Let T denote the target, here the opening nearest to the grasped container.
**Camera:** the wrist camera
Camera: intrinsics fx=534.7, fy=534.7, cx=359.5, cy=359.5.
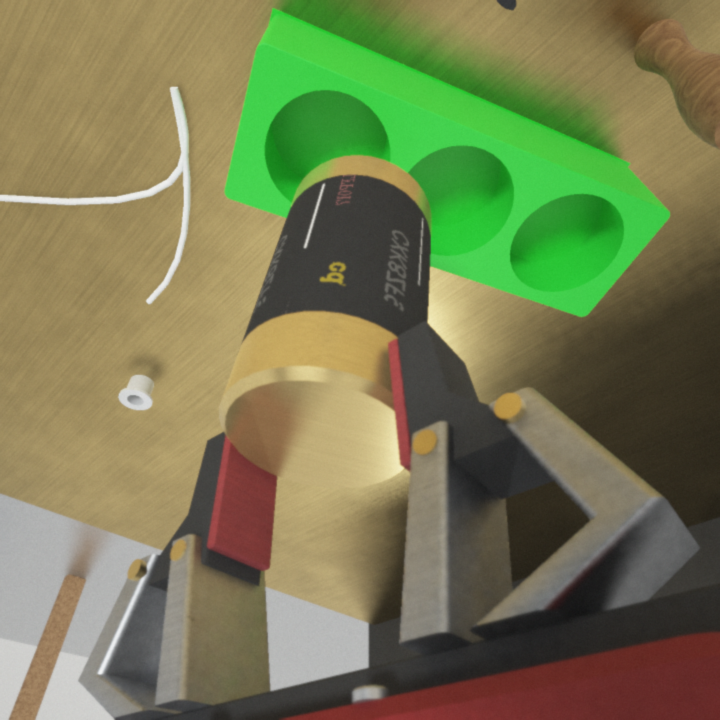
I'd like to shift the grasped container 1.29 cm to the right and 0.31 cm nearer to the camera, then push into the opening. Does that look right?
Not yet. That move goes the wrong way. Swing the grasped container's tail end 6.8° to the right and 6.0° nearer to the camera, pivoting on its leading end. Shift the grasped container 1.29 cm to the left and 0.31 cm nearer to the camera. Then push it straight in.
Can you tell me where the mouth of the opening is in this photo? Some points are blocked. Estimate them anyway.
(327, 157)
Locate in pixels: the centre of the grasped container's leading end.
(361, 218)
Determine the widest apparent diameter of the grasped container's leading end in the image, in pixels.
127
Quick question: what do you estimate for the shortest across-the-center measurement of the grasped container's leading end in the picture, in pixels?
109
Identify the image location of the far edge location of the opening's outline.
(327, 215)
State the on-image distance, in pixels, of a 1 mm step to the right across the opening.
2.5
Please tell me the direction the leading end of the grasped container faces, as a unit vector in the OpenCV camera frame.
[0.11, -0.74, 0.66]
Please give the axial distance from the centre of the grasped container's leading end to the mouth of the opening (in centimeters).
4.33
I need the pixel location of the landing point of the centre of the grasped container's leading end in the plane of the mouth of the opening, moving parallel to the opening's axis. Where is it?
(360, 166)
